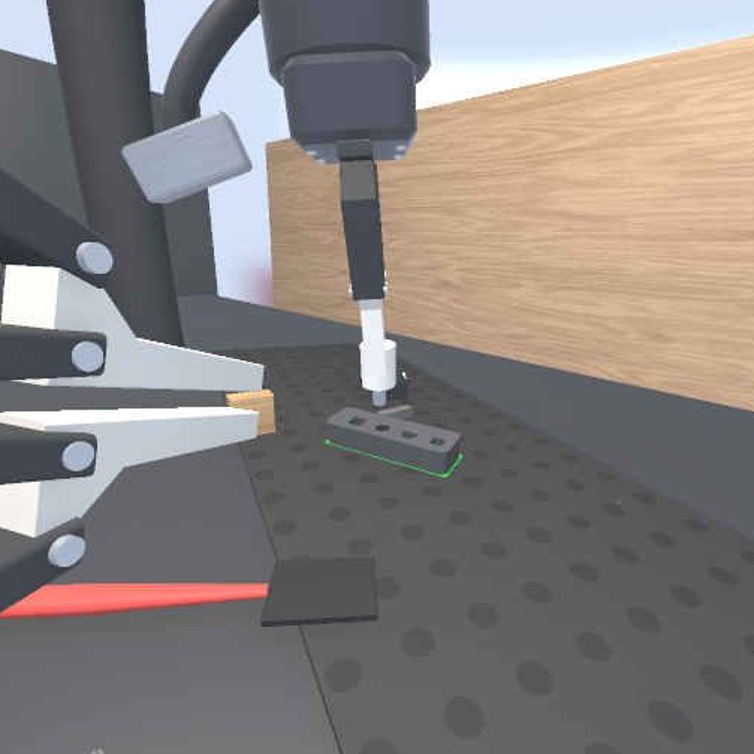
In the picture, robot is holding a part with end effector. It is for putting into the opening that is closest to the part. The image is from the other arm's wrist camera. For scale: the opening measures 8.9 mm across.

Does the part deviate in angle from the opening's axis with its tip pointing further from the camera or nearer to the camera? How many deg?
Further, 3°

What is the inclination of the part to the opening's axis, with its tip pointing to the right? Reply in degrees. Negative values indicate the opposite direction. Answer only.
0

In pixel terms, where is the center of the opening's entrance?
[382, 427]

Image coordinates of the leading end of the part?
[379, 403]

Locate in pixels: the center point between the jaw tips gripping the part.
[377, 366]

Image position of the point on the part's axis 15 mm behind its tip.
[378, 381]

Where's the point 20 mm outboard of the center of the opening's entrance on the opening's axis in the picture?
[381, 399]

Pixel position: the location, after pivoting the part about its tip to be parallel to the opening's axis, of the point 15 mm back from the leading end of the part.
[378, 381]

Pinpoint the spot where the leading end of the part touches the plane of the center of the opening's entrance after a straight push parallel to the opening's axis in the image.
[380, 427]
